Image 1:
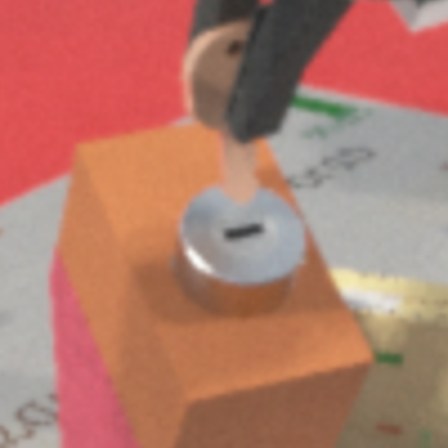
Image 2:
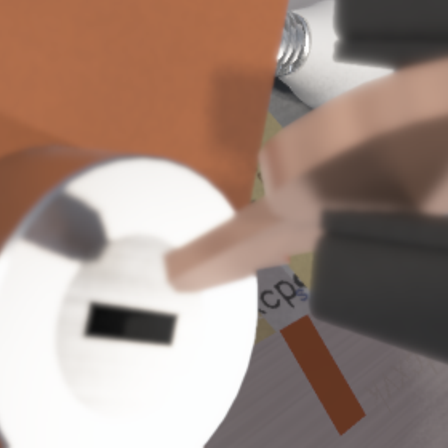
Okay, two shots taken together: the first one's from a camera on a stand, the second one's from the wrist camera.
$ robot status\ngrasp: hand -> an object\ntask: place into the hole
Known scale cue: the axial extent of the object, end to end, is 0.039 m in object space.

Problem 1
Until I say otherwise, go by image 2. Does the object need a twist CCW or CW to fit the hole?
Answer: It needs an 8° twist CW.
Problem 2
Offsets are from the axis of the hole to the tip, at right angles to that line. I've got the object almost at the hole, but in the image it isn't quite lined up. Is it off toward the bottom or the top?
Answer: top
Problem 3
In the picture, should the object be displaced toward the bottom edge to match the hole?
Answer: Yes
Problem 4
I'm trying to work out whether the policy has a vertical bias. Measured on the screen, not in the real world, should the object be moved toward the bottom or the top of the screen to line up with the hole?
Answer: Bottom
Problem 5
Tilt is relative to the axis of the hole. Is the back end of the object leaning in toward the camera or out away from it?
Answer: toward
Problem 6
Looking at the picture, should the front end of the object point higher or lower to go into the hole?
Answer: higher
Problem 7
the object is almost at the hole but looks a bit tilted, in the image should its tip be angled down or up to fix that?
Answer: its tip should be angled up.
